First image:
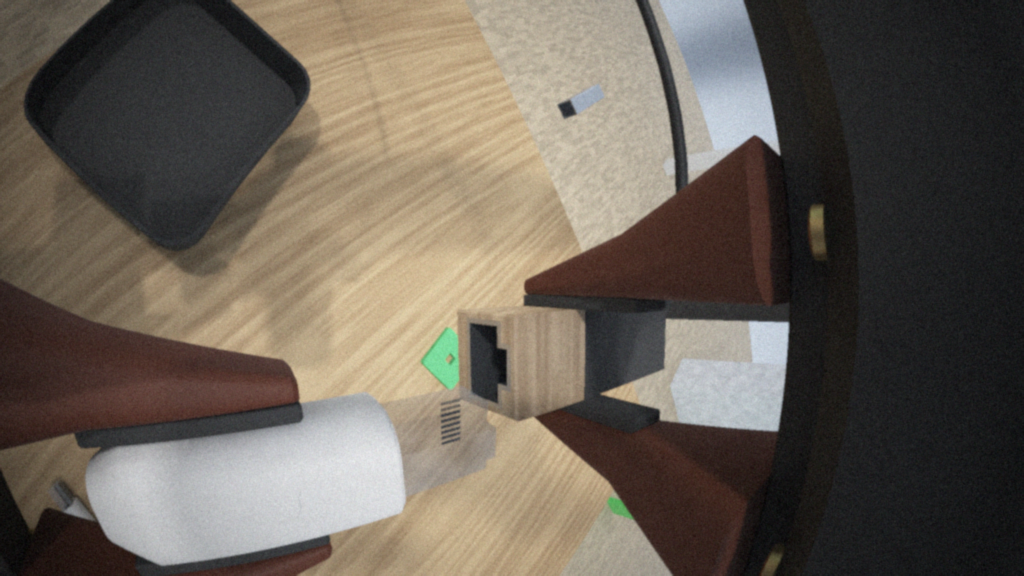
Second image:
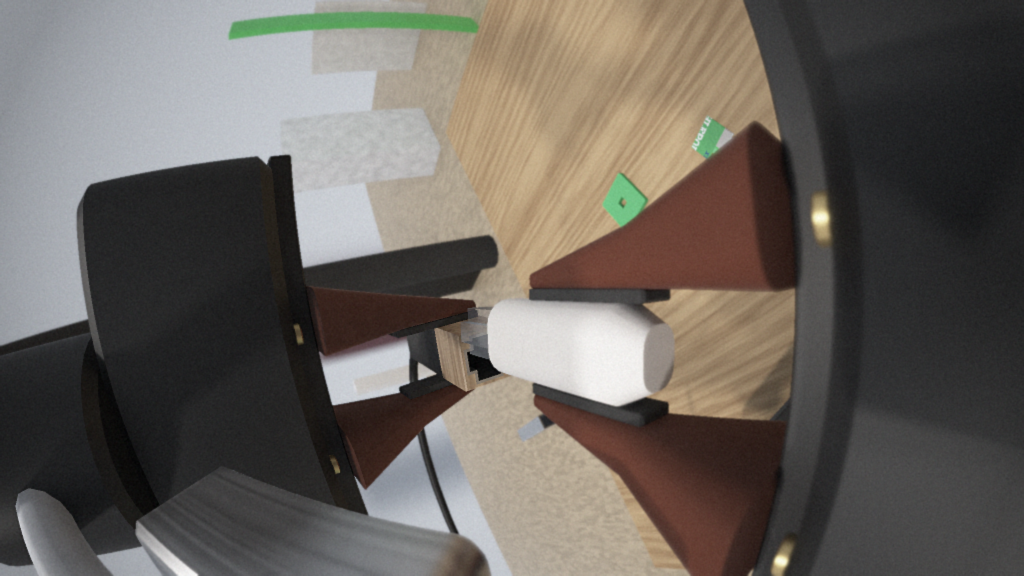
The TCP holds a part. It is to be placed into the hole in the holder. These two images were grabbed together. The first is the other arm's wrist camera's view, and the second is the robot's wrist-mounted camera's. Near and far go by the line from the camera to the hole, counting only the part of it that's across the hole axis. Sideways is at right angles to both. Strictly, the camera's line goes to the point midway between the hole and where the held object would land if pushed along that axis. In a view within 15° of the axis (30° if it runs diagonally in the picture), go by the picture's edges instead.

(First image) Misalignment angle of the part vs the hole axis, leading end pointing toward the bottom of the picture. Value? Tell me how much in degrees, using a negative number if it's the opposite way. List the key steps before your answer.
Leading end at [474, 426]
50 mm back along its center line: [129, 497]
If it were straight, that would be at [121, 484]
The difference has a component of 14.8 px toward the bottom of the picture
At about 8.65 px/mm, that's 14.8 / 8.65 = 1.7 mm
Its tail end leans asin(1.7 / 50) = 2° that way, so its leading end points toward the top of the picture
Answer: -2
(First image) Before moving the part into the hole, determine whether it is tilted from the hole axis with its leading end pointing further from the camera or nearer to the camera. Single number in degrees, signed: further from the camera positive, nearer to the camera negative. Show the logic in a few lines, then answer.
Leading end at [474, 426]
50 mm back along its center line: [129, 497]
If it were straight, that would be at [121, 484]
The difference has a component of 4.6 px further from the camera
At about 2.35 px/mm, that's 4.6 / 2.35 = 2.0 mm
Its tail end leans asin(2.0 / 50) = 2° that way, so its leading end points nearer to the camera
Answer: -2
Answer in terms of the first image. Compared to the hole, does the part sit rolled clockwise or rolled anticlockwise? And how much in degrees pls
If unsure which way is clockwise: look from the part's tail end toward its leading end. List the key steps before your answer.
Across its leading end, its midline runs from [474, 458] to [475, 392]
Matched to the hole, that would run from [477, 460] to [472, 391]
So it's rolled about 8° clockwise
Answer: Clockwise, 8 degrees
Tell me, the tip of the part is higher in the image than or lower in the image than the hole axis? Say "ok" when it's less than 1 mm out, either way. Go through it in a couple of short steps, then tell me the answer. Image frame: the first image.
Leading end at [474, 426], hole at [483, 362]
Gap along the axis ≈ 4.4 mm
Pushed straight in, it lands at [497, 420]
Its miss has a component of 60.0 px toward the bottom of the picture
Scale that way ≈ 6.24 px/mm
Offset = 60.0 / 6.24 = 9.6 mm
Answer: Lower
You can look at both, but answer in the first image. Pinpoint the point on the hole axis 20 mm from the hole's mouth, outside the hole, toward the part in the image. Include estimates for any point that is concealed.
[364, 379]
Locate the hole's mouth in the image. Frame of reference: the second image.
[486, 356]
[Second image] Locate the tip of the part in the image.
[479, 329]
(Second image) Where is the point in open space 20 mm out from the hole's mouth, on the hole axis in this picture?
[529, 372]
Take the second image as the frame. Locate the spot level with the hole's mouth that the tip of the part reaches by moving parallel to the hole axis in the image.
[471, 327]
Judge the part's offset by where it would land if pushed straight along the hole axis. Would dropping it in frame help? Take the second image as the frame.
Yes
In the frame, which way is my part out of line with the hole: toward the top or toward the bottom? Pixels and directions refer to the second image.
top
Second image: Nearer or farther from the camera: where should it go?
farther
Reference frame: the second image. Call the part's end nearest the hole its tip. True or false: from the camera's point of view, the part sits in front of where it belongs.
True
